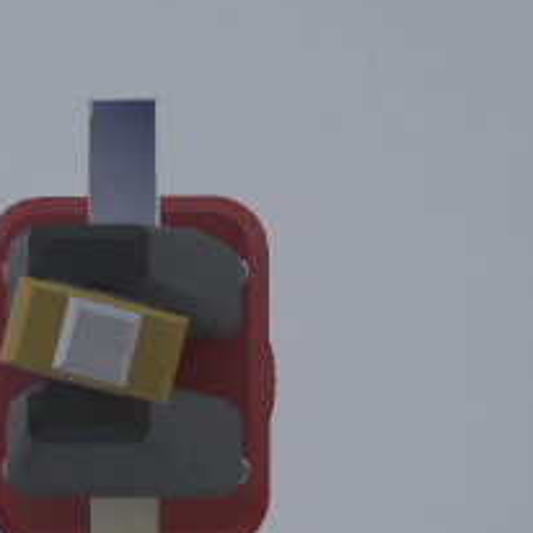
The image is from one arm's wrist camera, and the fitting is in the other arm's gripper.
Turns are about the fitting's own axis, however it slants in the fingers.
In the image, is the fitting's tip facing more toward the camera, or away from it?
Toward
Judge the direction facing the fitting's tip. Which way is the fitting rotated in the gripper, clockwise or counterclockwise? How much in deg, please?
14 degrees clockwise
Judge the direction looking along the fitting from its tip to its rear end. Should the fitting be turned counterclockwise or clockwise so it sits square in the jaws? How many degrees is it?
14 degrees counterclockwise
